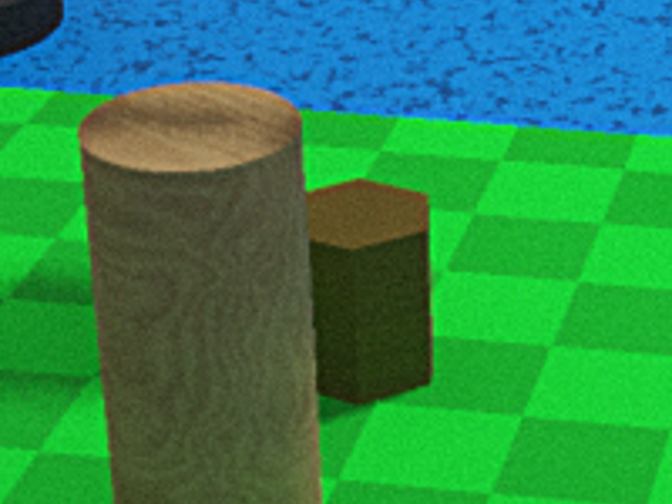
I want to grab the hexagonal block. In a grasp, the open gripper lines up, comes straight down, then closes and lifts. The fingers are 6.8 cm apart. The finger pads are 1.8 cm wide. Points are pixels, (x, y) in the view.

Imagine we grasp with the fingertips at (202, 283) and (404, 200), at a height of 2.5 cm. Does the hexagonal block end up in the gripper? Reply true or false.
false
